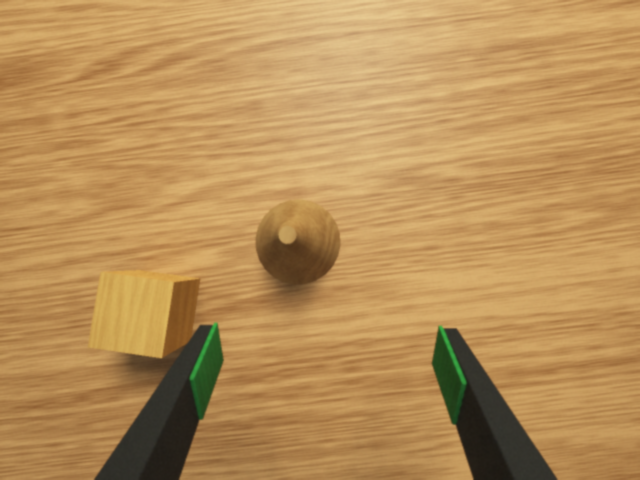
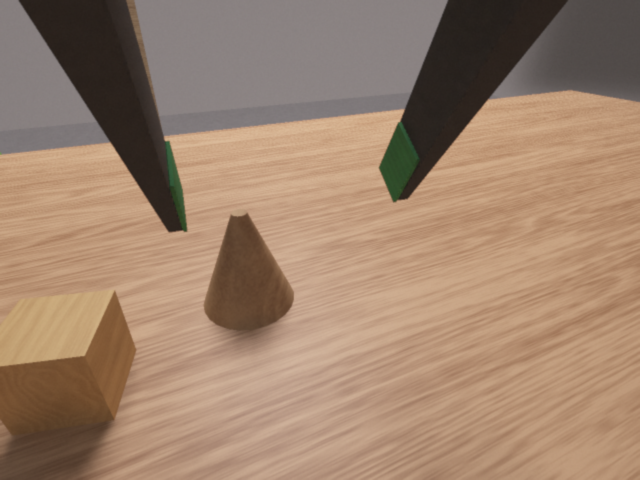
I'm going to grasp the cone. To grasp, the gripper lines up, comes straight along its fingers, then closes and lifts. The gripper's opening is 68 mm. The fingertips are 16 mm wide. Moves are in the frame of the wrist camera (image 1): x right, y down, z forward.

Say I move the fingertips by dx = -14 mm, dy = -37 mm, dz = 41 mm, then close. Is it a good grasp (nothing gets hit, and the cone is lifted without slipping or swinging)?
Yes.
